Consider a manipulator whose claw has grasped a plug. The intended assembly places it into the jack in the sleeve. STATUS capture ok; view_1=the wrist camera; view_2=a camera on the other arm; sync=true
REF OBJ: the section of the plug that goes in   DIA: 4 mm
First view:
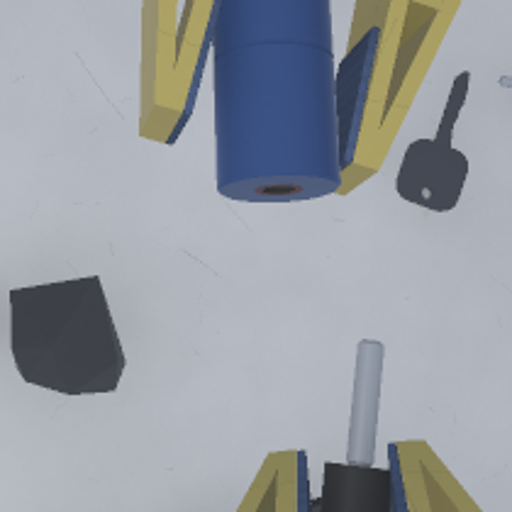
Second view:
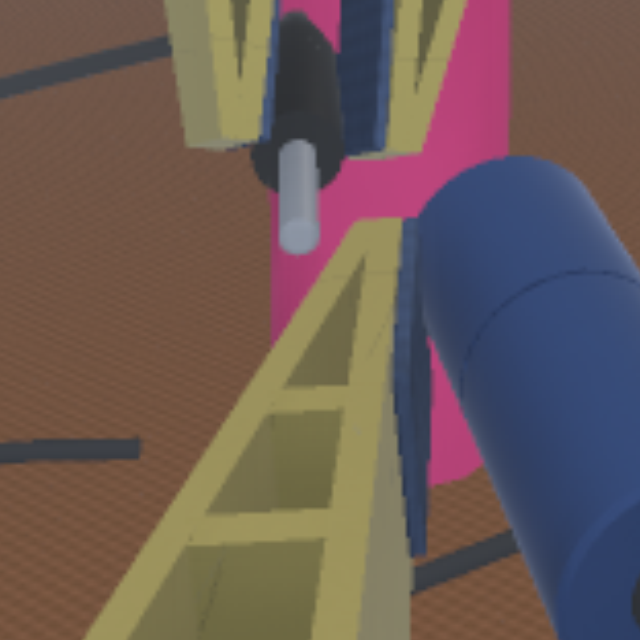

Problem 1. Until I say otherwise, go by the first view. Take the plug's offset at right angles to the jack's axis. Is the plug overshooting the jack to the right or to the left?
right
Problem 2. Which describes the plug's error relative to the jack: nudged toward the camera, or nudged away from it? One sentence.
It's nudged away from the camera.
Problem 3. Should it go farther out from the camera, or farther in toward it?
Farther in toward the camera, 12.3 mm.
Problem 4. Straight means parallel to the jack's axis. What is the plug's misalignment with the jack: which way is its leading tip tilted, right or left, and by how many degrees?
Right, 9 degrees
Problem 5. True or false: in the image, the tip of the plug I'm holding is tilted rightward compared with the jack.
True
